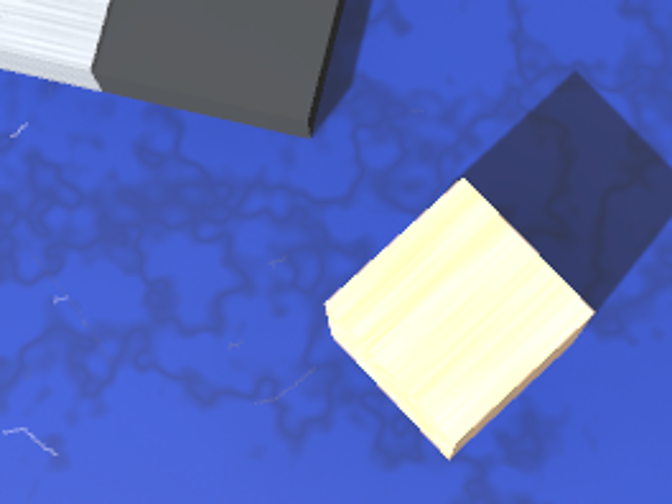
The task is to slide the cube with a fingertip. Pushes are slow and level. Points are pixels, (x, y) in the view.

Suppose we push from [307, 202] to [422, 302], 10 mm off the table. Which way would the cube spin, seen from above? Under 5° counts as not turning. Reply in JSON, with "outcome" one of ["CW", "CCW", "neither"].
{"outcome": "neither"}
